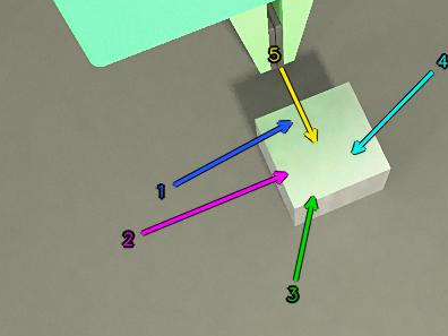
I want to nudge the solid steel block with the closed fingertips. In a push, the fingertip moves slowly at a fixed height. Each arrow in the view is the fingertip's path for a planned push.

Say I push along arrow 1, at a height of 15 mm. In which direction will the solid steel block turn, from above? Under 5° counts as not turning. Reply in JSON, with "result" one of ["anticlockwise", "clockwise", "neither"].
{"result": "clockwise"}
